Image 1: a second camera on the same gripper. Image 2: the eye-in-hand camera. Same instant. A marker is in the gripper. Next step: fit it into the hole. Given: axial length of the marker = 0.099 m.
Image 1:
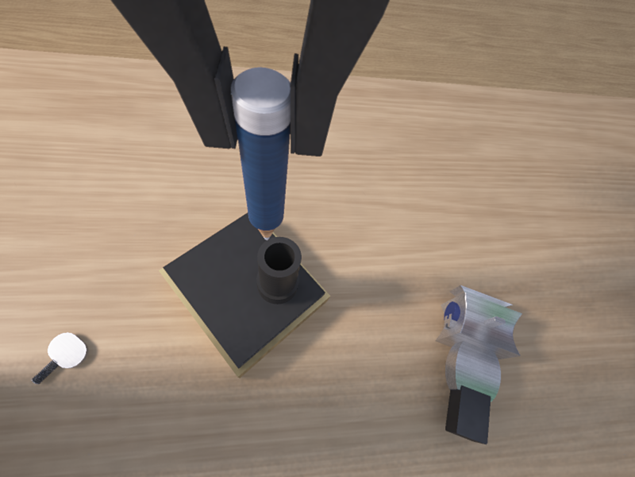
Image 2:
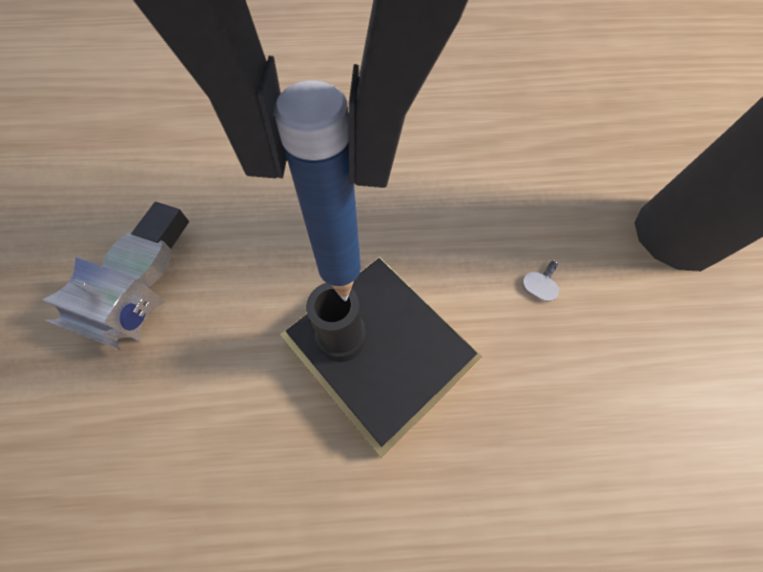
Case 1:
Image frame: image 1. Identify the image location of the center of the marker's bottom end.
[266, 238]
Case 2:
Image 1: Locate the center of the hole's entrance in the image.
[279, 256]
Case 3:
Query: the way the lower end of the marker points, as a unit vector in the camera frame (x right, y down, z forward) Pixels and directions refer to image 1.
[-0.13, 0.40, 0.91]
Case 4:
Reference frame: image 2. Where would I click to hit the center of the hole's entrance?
[332, 305]
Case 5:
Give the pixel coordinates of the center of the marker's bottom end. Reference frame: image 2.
[345, 299]
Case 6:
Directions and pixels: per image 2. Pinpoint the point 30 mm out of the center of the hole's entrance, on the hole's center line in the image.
[324, 277]
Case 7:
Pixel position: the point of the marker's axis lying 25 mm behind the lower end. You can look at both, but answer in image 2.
[340, 271]
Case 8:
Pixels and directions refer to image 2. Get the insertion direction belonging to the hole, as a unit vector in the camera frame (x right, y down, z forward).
[-0.01, 0.43, 0.90]
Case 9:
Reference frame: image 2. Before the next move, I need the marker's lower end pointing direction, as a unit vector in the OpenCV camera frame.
[-0.01, 0.46, 0.89]
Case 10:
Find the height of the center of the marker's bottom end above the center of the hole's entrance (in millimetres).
15
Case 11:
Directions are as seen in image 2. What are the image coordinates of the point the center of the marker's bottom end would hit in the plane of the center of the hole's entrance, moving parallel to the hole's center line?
[347, 311]
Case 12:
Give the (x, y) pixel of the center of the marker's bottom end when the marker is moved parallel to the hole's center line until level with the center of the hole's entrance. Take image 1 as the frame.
[267, 250]
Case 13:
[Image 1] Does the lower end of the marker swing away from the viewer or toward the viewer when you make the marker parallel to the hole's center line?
Toward
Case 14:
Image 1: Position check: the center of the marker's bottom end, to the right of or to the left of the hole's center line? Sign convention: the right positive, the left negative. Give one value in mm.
-7
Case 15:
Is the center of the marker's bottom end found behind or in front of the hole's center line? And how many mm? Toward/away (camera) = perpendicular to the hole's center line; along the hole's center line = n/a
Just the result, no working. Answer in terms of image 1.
4 mm behind
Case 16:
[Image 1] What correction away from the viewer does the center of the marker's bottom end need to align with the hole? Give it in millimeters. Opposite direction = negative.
-4
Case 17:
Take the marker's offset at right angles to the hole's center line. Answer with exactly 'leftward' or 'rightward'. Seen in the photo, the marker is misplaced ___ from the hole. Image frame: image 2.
rightward
